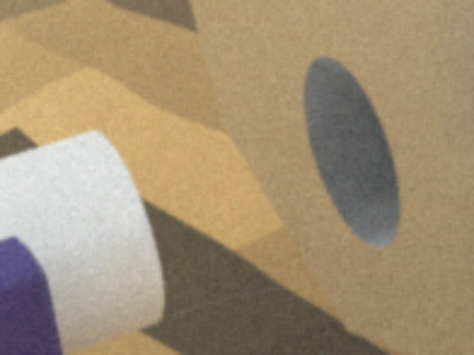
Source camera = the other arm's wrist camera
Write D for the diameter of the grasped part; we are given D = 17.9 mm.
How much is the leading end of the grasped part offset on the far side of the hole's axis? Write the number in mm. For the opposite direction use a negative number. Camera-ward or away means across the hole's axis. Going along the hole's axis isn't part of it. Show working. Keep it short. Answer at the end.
Leading end at [123, 227], hole at [349, 152]
Gap along the axis ≈ 22.2 mm
Pushed straight in, it lands at [346, 150]
Its miss has a component of 2.2 px further from the camera
Scale that way ≈ 3.89 px/mm
Offset = 2.2 / 3.89 = 0.6 mm
=> 0.6
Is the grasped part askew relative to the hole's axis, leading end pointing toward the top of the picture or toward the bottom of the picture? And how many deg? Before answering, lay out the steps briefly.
Leading end at [123, 227]
10 mm back along its center line: [9, 266]
If it were straight, that would be at [9, 266]
The difference has a component of 0.0 px toward the bottom of the picture
At about 11.72 px/mm, that's 0.0 / 11.72 = 0.0 mm
Its tail end leans asin(0.0 / 10) = 0° that way
=> 0°
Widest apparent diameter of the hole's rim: 200 px
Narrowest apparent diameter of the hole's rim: 75 px
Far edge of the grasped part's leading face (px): [101, 235]
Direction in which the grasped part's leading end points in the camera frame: [0.81, -0.27, 0.52]
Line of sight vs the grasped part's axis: 77°
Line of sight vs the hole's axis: 68°
